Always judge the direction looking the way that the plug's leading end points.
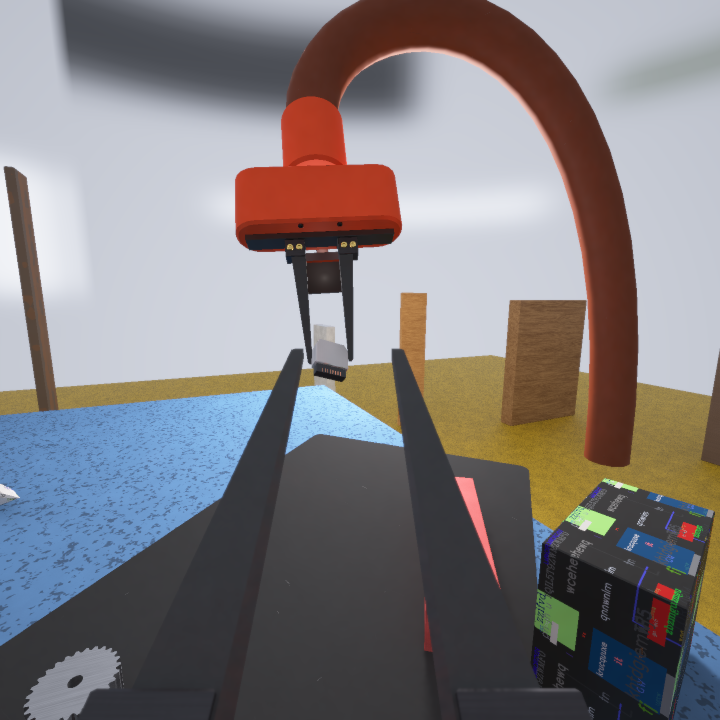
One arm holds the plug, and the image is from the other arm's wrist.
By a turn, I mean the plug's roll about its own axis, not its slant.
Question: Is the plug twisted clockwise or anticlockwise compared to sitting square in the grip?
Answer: Anticlockwise
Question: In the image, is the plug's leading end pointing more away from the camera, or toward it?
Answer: Toward
